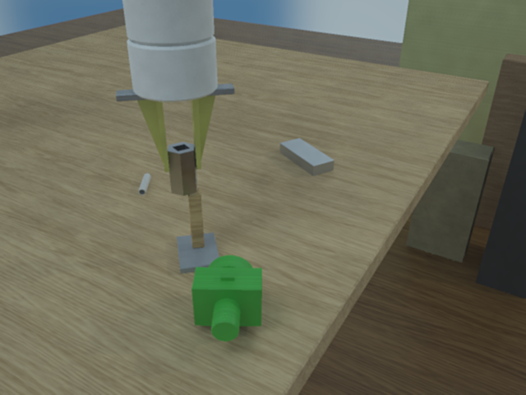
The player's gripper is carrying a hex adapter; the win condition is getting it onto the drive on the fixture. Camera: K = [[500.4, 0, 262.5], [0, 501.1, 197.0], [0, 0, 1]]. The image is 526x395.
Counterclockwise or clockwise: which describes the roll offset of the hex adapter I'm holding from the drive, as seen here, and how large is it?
Counterclockwise, 22°.
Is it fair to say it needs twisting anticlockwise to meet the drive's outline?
No
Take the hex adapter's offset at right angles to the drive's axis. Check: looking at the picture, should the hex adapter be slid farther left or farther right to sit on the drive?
Farther right
